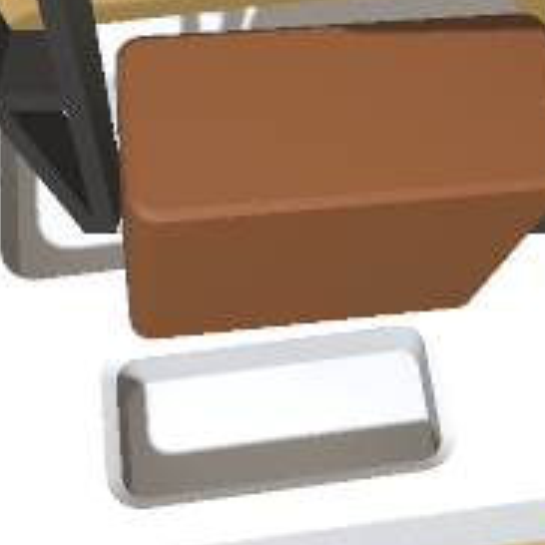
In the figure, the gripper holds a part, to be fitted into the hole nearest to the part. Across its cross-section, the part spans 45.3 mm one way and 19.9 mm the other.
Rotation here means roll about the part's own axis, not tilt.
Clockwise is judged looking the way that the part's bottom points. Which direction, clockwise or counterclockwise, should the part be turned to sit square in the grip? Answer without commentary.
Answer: Clockwise
